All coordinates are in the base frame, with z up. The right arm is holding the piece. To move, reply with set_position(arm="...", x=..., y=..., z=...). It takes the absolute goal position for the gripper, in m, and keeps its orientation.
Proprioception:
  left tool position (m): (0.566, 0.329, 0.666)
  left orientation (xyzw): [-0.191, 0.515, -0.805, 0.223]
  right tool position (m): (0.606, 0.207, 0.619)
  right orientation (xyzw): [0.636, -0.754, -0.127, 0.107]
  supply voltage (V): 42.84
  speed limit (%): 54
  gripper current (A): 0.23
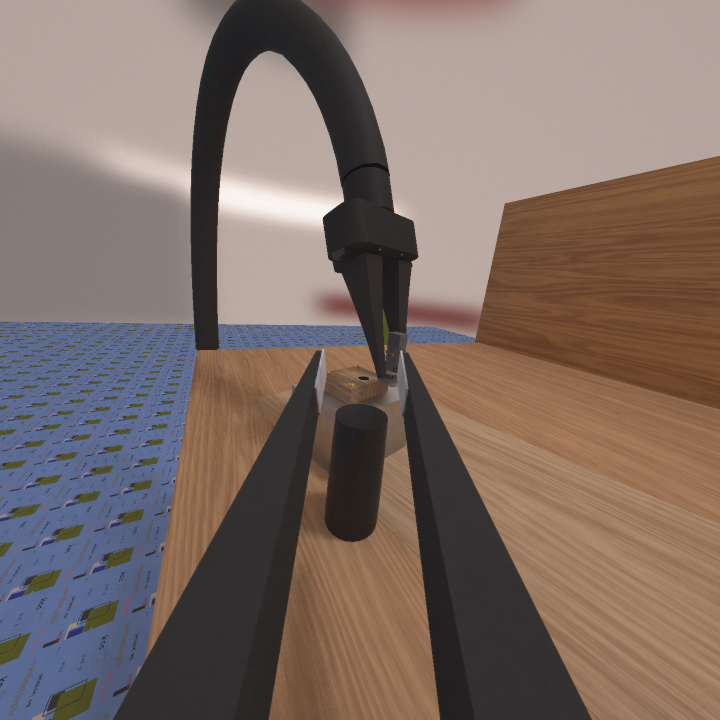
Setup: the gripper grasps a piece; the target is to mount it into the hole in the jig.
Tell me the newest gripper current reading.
0.23 A
